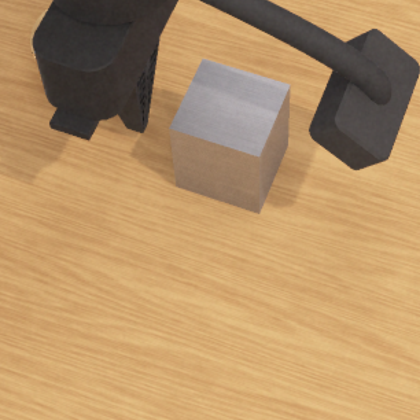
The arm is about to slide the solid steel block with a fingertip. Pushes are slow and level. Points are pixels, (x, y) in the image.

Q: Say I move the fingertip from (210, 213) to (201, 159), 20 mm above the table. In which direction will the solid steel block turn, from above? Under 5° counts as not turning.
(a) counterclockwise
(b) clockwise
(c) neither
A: b
